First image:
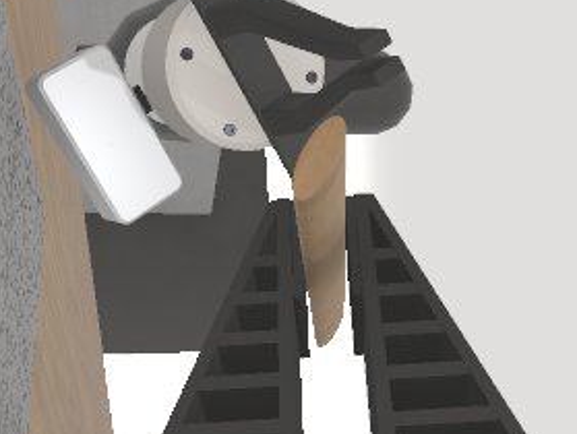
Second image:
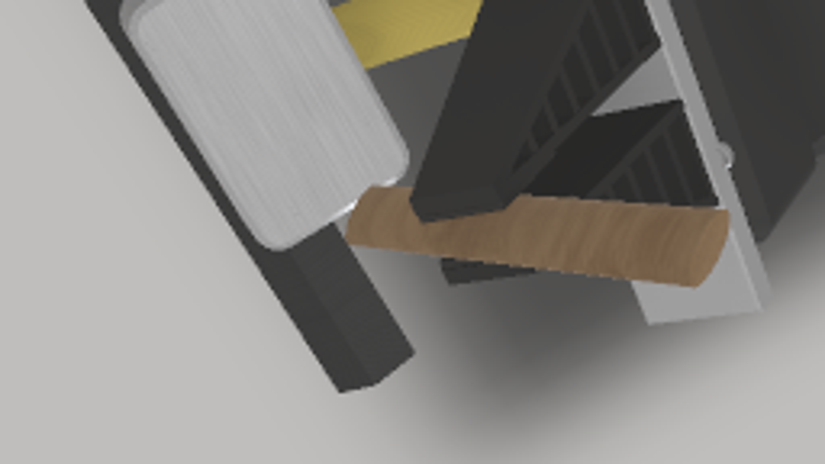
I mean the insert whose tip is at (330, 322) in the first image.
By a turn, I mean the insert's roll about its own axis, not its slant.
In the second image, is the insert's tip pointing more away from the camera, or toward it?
toward
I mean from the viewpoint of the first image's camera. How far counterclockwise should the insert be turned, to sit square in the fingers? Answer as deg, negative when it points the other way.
29
